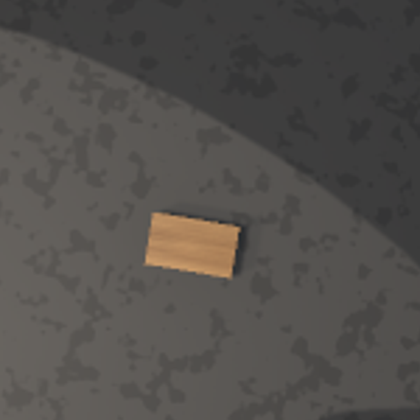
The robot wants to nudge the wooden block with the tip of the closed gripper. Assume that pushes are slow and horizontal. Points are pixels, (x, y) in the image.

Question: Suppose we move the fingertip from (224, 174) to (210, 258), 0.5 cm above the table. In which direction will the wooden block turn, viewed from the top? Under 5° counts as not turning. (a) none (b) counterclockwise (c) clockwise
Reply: c
